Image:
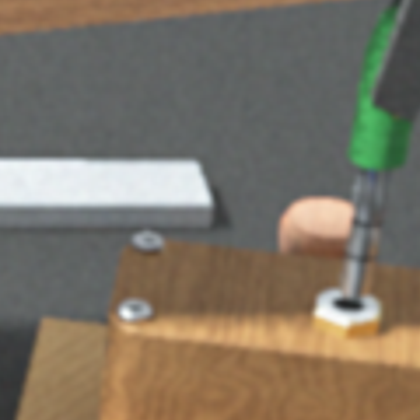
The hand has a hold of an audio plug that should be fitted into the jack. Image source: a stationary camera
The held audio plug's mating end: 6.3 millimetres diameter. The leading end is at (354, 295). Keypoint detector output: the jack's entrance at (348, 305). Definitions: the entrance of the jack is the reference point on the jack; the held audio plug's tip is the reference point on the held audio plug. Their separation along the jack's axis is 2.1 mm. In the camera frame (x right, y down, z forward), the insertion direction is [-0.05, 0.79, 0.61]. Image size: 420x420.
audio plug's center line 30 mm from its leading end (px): (377, 157)
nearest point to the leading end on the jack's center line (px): (349, 296)
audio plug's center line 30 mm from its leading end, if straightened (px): (377, 159)
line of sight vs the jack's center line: 61 degrees
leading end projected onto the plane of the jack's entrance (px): (352, 304)
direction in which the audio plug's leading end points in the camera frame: [-0.05, 0.81, 0.59]

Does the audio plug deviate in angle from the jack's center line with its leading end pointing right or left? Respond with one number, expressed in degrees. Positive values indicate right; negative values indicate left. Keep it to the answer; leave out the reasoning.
0

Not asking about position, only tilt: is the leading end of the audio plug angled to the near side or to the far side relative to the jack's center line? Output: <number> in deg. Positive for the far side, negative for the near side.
-2
